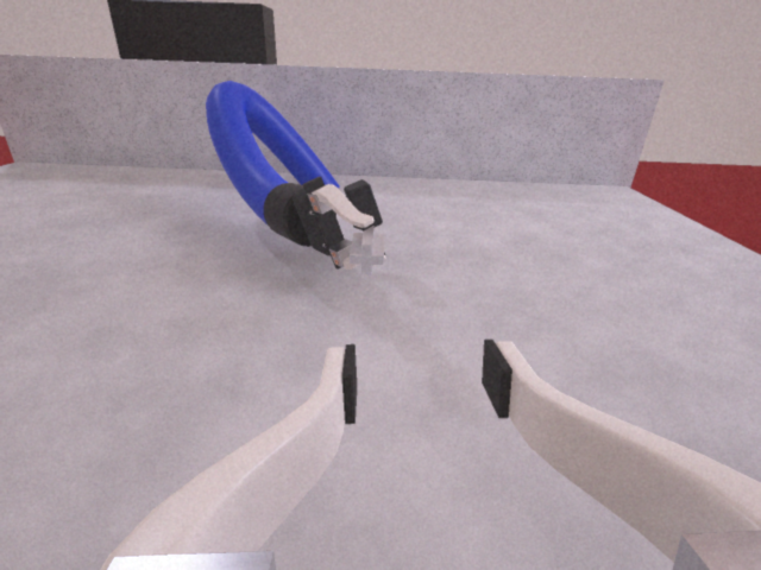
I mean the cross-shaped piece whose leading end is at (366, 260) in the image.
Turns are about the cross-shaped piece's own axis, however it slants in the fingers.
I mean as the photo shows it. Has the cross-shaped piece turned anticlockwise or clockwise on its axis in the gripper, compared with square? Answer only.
clockwise
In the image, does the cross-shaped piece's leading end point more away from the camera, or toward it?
toward
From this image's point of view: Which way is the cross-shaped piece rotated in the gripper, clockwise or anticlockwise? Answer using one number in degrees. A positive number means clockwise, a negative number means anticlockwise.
+18
